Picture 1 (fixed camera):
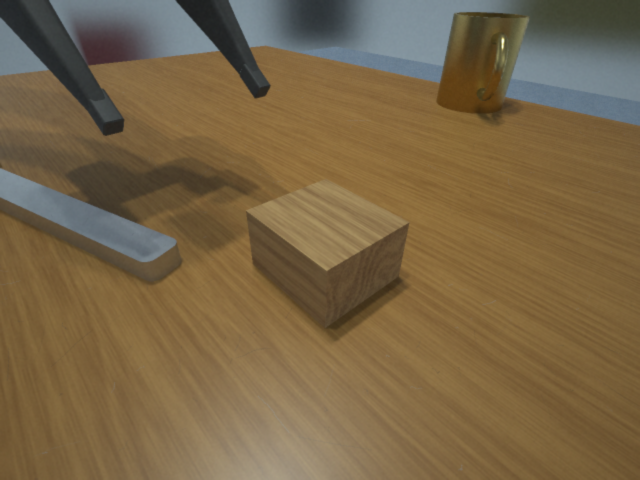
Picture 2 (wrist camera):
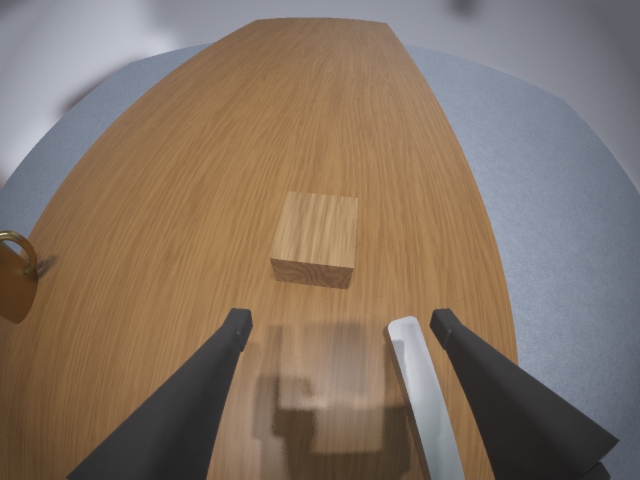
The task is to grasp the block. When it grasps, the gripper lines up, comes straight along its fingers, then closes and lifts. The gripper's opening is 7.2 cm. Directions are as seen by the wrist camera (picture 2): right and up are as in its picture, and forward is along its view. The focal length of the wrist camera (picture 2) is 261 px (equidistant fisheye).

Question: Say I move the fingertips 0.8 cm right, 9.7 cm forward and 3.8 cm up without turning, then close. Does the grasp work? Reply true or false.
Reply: false

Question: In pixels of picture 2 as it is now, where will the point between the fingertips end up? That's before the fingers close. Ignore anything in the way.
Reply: (343, 230)

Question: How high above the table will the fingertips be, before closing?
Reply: 0.8 cm

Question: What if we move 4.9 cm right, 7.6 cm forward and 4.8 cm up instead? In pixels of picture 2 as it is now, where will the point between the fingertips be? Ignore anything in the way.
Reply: (404, 215)

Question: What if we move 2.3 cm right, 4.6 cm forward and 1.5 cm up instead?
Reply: (378, 269)
